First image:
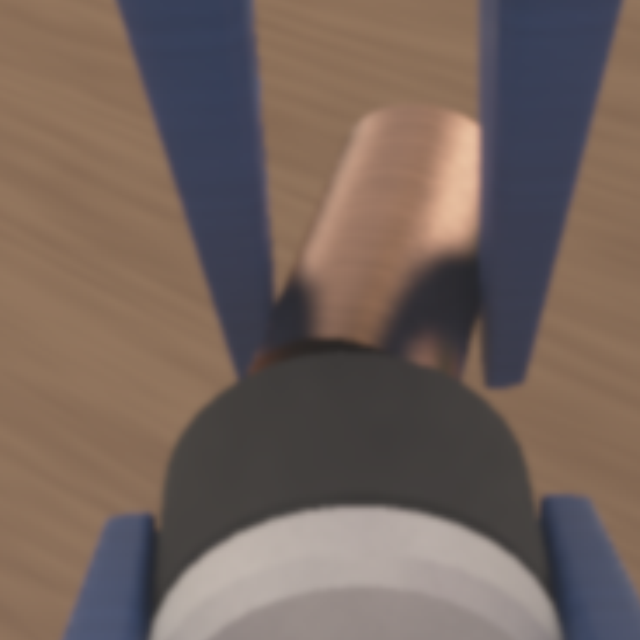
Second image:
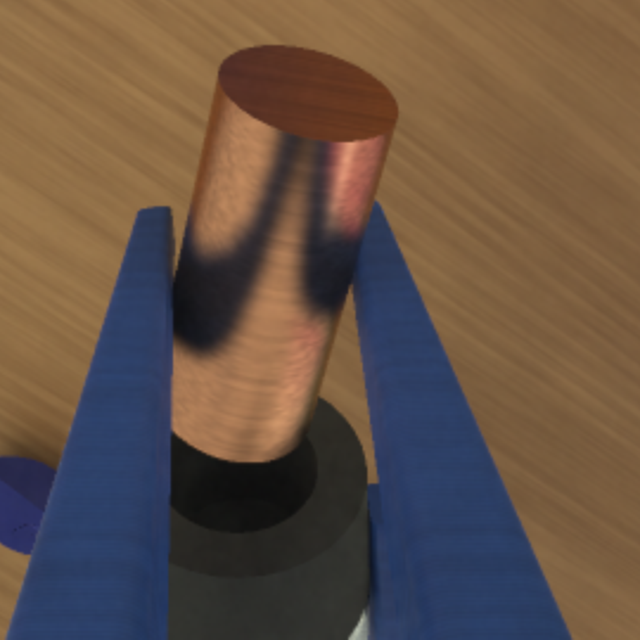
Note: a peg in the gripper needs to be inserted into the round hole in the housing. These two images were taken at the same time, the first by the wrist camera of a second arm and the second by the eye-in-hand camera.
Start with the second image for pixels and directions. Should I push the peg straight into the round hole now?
No. Swing the peg's tail end 14.0° to the left, pivoting on its tip. Then slide it straight in.
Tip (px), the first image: (341, 422)
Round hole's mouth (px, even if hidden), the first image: (345, 500)
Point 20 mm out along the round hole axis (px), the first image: (338, 355)
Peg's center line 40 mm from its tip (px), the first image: (419, 185)
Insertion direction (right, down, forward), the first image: [-0.02, 0.49, -0.87]
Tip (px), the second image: (231, 397)
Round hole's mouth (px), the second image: (236, 465)
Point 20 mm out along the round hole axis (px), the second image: (227, 328)
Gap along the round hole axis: 10.2 mm
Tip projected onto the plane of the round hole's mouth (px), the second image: (236, 465)
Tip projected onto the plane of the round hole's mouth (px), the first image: (345, 500)
